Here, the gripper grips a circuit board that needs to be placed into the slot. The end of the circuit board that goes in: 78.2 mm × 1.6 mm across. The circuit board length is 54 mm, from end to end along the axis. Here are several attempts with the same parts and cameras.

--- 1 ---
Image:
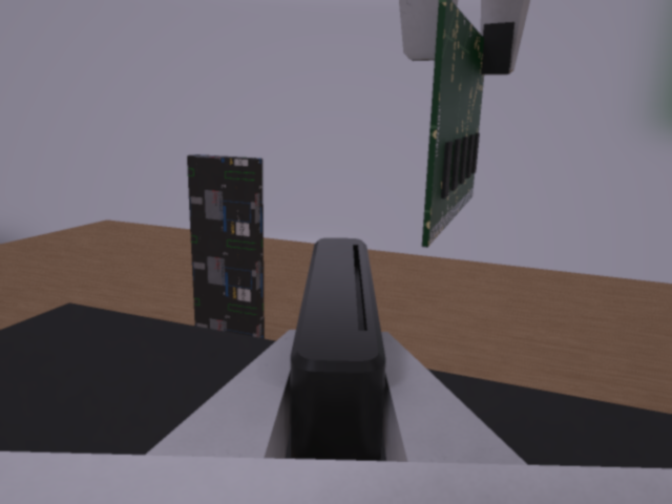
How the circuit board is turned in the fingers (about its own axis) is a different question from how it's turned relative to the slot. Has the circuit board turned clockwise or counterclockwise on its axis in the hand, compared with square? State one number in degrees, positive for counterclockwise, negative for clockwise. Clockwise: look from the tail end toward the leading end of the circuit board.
11

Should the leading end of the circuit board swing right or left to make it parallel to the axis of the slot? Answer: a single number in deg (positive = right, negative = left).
0

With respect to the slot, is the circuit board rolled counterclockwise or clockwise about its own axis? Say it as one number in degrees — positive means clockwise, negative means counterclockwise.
21

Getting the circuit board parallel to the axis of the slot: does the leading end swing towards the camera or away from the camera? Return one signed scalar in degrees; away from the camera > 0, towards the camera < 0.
0

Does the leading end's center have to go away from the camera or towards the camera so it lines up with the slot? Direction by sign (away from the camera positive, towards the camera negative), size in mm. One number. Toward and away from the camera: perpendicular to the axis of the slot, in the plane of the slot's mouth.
-5

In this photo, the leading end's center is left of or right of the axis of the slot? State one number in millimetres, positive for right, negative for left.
28

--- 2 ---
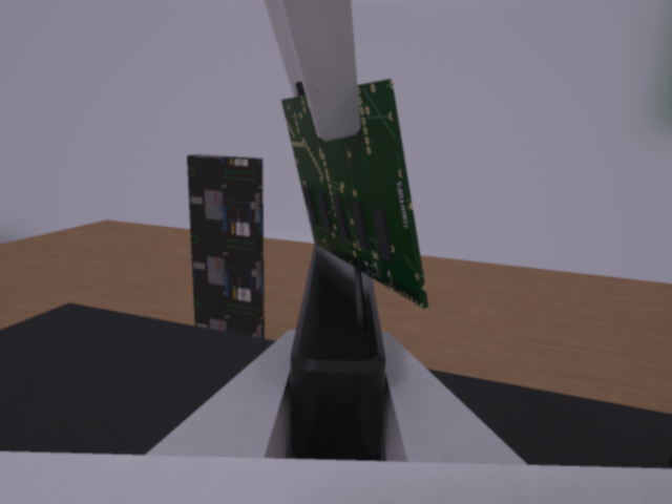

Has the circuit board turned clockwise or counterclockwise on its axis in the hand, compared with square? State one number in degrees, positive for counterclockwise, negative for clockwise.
14

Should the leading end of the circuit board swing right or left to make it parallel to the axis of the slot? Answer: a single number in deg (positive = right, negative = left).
-13

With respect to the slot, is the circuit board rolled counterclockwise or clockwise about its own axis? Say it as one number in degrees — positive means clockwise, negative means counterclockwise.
-23

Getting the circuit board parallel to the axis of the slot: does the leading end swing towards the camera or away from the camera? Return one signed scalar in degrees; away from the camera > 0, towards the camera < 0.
-3

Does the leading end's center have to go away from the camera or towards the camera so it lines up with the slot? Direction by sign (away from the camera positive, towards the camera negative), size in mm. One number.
0

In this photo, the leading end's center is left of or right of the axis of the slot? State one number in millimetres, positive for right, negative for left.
0
